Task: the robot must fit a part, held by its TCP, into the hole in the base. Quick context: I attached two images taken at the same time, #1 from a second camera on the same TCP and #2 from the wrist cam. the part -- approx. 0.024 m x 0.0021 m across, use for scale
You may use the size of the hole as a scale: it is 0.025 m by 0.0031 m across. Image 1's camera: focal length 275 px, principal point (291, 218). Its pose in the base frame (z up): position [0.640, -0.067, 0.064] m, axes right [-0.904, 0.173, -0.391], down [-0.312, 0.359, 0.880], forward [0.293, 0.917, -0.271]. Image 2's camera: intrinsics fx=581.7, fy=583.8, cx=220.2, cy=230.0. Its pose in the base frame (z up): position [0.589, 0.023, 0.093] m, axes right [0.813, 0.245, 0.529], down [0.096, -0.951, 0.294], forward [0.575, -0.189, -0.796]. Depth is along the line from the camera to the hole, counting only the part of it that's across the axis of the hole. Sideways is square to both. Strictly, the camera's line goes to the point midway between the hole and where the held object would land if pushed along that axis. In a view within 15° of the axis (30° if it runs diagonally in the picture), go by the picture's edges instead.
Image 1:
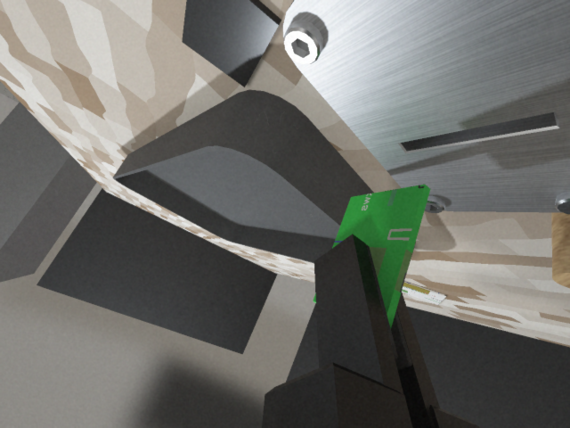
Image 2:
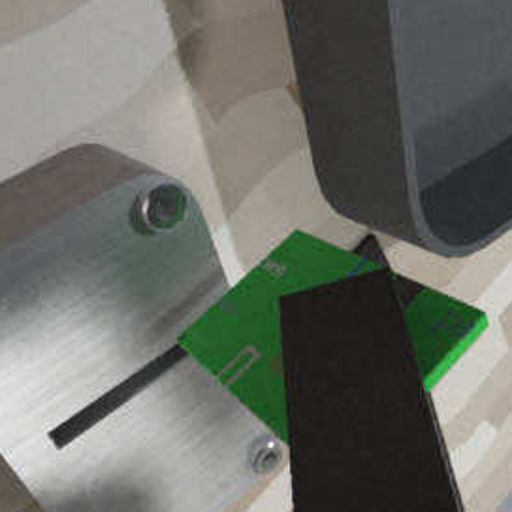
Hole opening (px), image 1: (464, 137)
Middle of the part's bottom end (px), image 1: (385, 192)
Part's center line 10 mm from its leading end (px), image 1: (373, 227)
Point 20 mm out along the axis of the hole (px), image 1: (438, 231)
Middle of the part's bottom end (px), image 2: (240, 286)
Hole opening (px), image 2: (129, 388)
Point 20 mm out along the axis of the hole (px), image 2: (196, 472)
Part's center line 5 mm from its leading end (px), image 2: (260, 299)
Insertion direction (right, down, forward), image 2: [-0.53, -0.29, 0.80]
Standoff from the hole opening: 6.0 mm
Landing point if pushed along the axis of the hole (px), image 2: (218, 271)
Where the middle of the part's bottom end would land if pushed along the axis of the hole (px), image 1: (392, 173)

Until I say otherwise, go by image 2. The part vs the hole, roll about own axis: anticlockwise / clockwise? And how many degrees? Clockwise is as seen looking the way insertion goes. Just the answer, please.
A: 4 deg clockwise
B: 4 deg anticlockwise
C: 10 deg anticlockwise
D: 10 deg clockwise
C

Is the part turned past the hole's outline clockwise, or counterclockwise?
counterclockwise

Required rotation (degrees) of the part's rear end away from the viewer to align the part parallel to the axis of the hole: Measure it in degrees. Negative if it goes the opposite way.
1

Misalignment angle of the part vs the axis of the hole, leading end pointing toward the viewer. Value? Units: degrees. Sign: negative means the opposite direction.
-1
